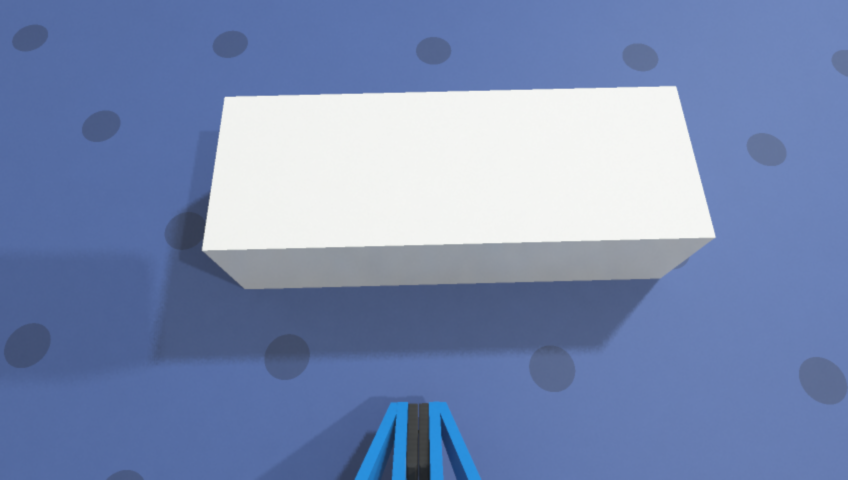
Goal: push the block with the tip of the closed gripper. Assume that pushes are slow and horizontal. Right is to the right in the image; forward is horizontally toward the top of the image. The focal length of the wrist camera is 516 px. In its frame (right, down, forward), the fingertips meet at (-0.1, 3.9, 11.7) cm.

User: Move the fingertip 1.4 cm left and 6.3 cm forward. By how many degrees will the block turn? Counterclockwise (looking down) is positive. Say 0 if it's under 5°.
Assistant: -31
